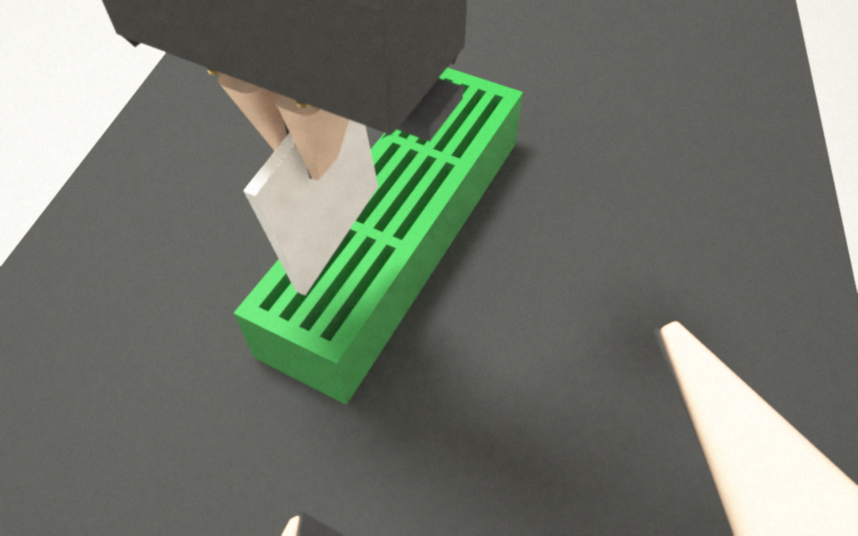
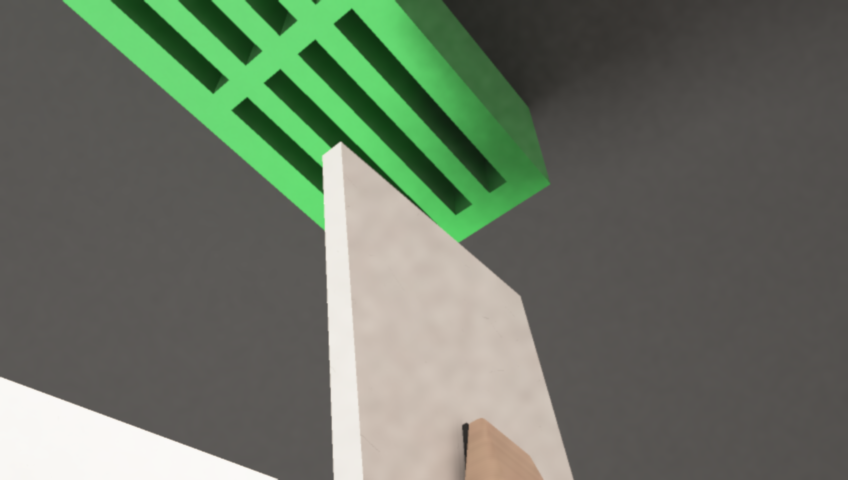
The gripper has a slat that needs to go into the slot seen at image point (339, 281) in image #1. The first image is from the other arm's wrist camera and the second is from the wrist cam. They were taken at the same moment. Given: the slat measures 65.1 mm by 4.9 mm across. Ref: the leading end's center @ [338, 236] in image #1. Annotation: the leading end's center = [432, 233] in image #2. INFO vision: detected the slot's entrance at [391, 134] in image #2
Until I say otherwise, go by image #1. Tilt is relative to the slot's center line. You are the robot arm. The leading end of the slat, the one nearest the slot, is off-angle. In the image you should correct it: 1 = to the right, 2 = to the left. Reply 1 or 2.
2
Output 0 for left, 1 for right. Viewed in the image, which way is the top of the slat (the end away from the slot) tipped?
0
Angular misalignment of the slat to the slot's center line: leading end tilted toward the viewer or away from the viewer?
away
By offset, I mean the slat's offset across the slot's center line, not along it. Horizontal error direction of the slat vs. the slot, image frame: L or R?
R
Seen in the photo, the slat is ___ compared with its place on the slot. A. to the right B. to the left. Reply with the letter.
A
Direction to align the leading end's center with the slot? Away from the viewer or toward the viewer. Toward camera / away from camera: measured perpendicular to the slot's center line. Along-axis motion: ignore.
away
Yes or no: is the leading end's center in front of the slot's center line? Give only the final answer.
yes
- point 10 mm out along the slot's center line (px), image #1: [337, 269]
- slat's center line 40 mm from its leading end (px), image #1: [321, 185]
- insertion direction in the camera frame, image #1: [0.00, 0.60, 0.80]
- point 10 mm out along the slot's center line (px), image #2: [390, 153]
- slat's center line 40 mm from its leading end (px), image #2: [460, 380]
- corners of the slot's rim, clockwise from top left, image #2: [297, 54], [315, 39], [472, 204], [455, 215]
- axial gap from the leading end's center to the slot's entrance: 47 mm
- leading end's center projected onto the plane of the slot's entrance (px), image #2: [427, 128]
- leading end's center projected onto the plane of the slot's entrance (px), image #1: [349, 294]
